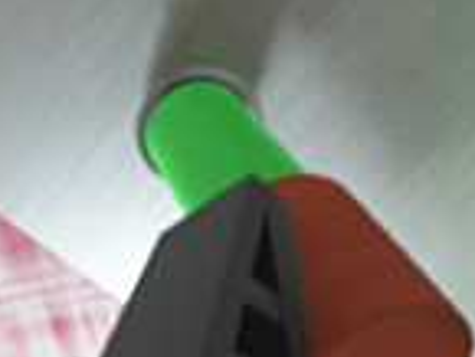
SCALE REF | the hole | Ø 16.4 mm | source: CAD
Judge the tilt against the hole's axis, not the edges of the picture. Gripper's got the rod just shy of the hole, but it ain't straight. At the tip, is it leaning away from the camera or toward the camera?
Toward
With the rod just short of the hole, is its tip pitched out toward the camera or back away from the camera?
Out toward the camera
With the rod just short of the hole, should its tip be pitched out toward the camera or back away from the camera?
Back away from the camera
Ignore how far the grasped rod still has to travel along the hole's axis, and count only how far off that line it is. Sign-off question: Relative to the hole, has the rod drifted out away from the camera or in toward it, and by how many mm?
In toward the camera, 1 mm
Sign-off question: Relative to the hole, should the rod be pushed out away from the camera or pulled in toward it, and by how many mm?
Out away from the camera, 1 mm
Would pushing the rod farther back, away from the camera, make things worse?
No
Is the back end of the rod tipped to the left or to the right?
right
